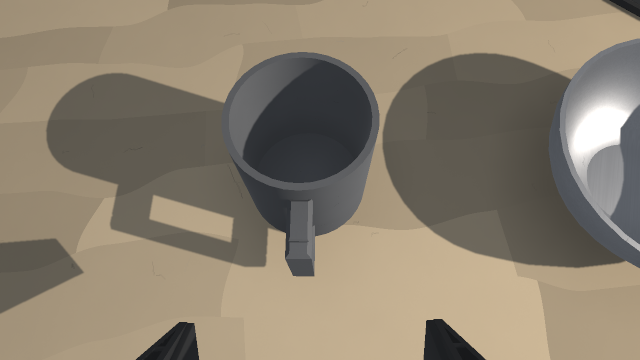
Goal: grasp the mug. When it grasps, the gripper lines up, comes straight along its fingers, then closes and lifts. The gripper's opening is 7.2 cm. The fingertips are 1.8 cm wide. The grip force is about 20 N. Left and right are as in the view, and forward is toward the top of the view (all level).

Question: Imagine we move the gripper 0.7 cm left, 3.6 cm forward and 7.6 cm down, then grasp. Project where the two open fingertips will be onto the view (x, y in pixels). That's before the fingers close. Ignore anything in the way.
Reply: (234, 271) and (372, 269)

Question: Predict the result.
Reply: It's held firmly, and lifts cleanly.

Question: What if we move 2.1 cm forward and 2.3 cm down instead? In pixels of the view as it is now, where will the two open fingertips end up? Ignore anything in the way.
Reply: (220, 287) and (406, 284)

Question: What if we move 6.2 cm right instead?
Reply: (392, 345) and (620, 342)

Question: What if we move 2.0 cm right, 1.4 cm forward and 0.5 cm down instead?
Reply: (263, 301) and (475, 298)

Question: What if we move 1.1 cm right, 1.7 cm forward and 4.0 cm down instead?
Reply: (255, 303) and (425, 300)
